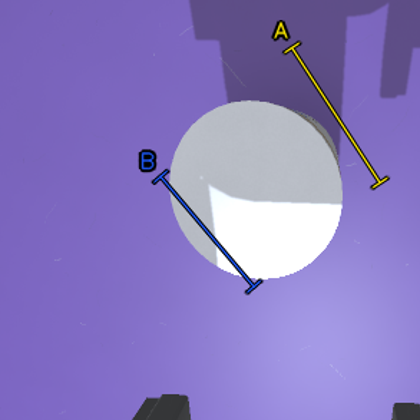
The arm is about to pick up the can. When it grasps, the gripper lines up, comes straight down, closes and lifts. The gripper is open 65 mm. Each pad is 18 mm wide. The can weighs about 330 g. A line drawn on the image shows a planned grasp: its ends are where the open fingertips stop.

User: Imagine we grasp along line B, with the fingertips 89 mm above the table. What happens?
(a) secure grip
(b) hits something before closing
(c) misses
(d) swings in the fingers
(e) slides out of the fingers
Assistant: e
